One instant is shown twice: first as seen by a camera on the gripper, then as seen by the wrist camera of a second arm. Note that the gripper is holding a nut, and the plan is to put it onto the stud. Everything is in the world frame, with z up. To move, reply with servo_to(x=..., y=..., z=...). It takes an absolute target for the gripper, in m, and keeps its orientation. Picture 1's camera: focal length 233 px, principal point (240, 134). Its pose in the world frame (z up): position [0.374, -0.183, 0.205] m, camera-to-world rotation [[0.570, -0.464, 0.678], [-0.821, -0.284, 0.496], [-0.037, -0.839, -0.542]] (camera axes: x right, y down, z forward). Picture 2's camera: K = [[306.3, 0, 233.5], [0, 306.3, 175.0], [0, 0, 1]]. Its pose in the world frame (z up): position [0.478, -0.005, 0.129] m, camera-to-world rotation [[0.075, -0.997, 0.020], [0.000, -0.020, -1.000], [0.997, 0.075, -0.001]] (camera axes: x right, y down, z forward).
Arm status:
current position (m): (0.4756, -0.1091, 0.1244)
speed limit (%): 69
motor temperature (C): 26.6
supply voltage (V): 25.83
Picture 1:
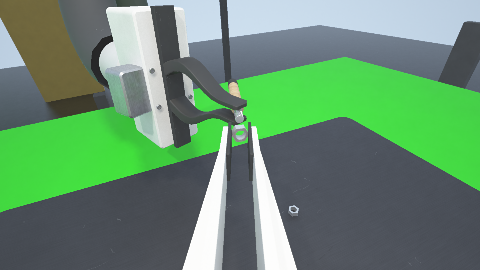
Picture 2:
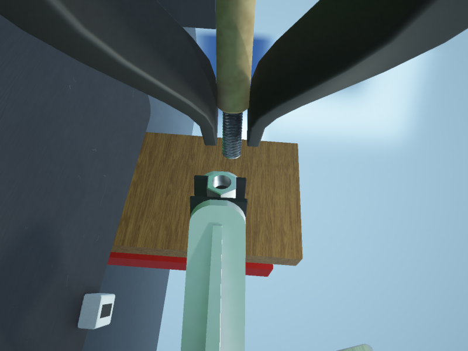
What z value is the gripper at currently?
0.1244
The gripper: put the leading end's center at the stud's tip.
servo_to(x=0.4847, y=-0.1033, z=0.1271)
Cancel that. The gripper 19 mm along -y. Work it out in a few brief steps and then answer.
Now at (0.4756, -0.1091, 0.1244)
Move by (0.0000, -0.0190, 0.0000)
x: 0.4756 + 0.0000 = 0.4756
y: -0.1091 - 0.0190 = -0.1281
z: 0.1244 + 0.0000 = 0.1244
Final answer: servo_to(x=0.4756, y=-0.1281, z=0.1244)
